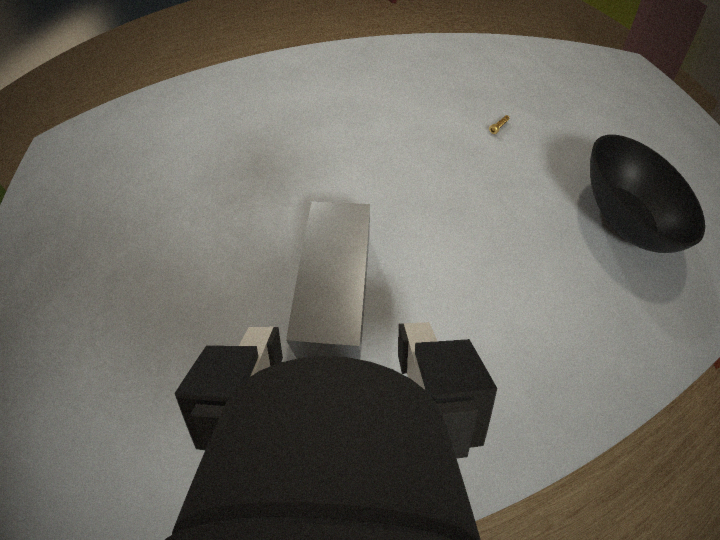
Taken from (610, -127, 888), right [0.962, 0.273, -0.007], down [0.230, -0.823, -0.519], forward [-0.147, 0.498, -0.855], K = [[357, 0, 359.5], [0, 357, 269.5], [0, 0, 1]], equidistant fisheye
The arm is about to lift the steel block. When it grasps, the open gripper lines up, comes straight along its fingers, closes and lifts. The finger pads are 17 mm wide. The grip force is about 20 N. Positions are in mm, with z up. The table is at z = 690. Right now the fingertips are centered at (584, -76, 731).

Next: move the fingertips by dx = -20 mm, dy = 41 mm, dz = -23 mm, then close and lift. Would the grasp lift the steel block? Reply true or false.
true

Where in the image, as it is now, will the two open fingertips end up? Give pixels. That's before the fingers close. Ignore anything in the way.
(283, 283) and (377, 280)

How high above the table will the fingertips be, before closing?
18 mm
